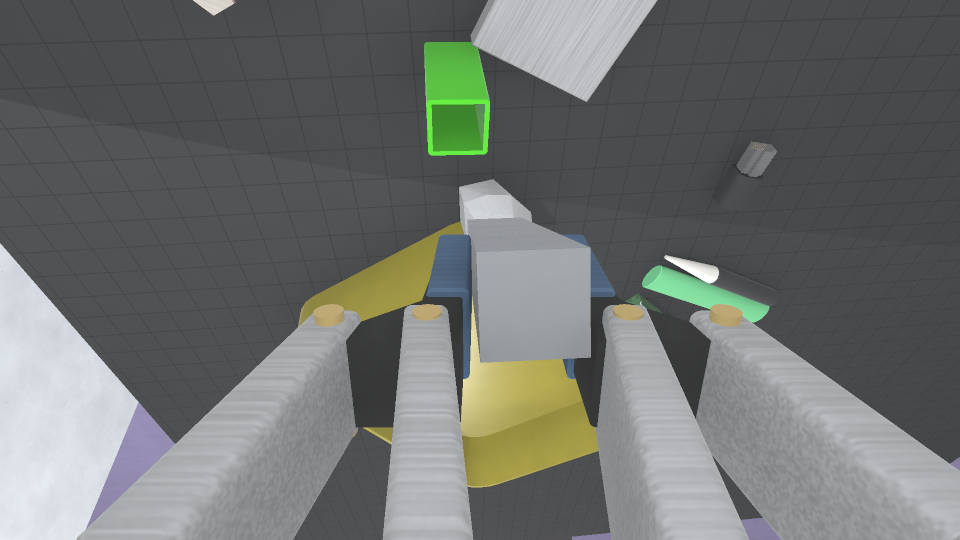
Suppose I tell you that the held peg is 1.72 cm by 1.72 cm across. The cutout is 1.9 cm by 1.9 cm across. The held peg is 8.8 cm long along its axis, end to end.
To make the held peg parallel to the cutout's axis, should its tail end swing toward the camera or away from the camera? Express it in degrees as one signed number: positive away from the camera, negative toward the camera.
36

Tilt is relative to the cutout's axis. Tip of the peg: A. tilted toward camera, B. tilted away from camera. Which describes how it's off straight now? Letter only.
B

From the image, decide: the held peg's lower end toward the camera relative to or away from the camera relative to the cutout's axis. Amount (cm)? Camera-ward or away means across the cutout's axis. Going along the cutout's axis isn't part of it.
1.41 cm away

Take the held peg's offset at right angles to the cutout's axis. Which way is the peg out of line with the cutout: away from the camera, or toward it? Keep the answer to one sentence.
It is out of line away from the camera.

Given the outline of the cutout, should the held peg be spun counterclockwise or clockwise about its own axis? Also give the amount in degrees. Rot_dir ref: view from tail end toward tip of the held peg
2 deg clockwise

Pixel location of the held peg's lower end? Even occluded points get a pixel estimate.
[495, 245]

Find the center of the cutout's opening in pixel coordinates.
[458, 128]

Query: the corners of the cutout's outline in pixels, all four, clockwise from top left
[431, 104], [485, 104], [482, 150], [432, 151]

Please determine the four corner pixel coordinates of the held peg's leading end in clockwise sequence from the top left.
[467, 219], [521, 217], [522, 270], [469, 273]

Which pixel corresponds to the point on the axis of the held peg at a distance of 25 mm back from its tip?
[501, 255]

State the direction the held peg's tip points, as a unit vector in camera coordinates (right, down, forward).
[-0.04, -0.15, 0.99]

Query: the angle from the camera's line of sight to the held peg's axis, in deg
7

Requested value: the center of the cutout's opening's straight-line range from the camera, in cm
19.9 cm

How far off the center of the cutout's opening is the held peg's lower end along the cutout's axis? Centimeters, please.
5.02 cm

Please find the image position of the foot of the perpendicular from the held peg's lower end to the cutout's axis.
[468, 214]

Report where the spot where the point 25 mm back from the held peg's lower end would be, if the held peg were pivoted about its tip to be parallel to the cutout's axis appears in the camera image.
[505, 304]

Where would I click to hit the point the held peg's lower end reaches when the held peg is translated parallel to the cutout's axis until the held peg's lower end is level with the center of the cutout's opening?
[480, 158]
